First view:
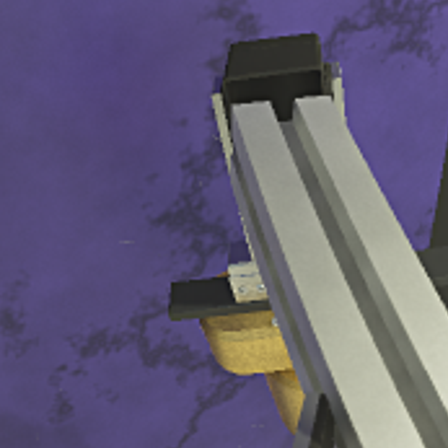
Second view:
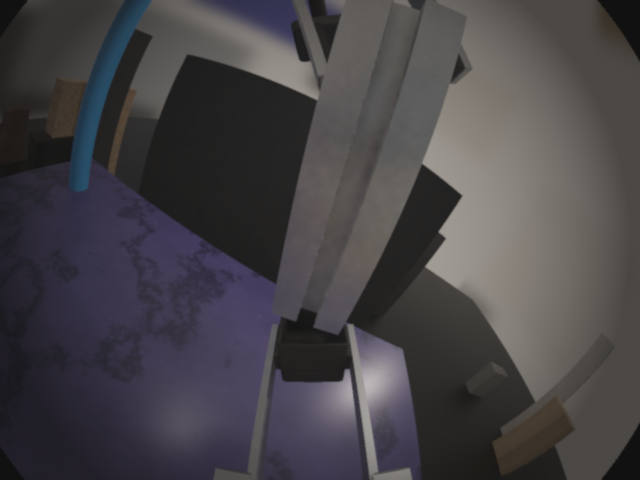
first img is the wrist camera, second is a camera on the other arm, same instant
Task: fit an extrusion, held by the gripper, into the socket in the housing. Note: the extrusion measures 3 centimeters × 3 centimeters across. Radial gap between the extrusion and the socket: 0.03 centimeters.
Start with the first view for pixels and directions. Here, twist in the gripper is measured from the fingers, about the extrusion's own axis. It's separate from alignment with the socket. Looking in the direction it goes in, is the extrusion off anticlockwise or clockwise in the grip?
clockwise

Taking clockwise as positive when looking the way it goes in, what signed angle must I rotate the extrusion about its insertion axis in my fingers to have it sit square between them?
-15°

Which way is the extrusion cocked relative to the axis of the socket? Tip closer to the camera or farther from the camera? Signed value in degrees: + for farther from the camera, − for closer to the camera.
-11

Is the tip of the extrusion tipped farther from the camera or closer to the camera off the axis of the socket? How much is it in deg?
11 degrees closer

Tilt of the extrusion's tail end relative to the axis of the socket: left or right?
Right

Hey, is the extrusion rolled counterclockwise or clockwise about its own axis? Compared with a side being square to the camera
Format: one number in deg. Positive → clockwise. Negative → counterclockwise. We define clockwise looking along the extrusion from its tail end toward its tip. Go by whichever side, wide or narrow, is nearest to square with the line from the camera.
21

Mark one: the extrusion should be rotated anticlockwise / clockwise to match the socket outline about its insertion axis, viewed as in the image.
anticlockwise
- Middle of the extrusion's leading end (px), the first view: [278, 138]
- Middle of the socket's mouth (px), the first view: [278, 117]
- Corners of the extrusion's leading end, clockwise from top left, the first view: [232, 105], [329, 95], [317, 167], [229, 180]
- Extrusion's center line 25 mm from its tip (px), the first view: [301, 195]
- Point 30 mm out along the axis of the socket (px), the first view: [278, 167]
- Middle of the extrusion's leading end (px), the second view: [312, 300]
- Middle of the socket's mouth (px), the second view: [312, 322]
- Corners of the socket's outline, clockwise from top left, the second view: [285, 303], [340, 303], [346, 343], [278, 343]
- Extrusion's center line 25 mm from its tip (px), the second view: [326, 259]
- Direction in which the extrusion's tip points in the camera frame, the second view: [-0.23, 0.80, 0.55]
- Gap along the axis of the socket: 13.7 mm
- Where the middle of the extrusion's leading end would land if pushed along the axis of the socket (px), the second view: [312, 322]
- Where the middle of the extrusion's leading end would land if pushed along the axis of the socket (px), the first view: [278, 117]

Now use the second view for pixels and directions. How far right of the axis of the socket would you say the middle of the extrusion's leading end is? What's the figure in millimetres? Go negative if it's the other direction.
-0.2
